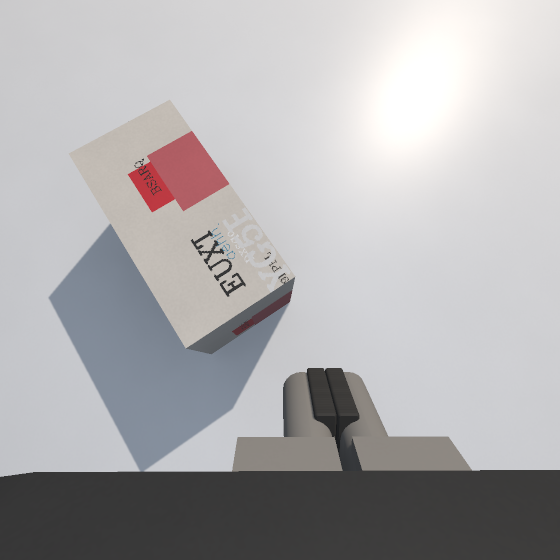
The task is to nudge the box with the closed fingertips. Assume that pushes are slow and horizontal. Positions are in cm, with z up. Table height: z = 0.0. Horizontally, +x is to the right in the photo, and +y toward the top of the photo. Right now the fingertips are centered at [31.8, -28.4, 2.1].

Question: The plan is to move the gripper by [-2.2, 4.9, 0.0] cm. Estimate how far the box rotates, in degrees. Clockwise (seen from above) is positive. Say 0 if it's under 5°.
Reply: -14

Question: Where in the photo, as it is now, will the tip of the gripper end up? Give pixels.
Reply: [257, 252]

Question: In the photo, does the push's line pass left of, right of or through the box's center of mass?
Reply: Right of it

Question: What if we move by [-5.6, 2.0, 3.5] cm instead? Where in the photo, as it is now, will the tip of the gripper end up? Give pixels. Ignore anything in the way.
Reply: [107, 319]
